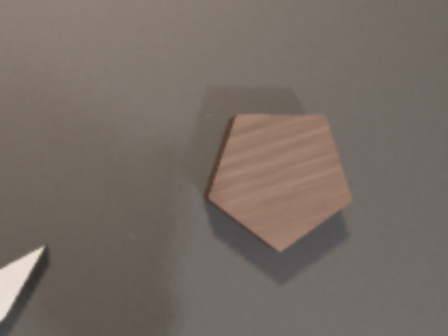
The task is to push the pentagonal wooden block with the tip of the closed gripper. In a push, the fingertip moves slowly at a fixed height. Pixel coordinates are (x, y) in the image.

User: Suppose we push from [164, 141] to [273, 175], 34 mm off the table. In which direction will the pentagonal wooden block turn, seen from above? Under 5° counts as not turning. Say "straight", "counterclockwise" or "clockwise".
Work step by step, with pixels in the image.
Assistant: In the image, it goes mostly right.
The center of mass is at [274, 176].
The push's line passes through the center of mass.
Pushing right, through the center of mass, slides it with almost no turn.
Answer: straight
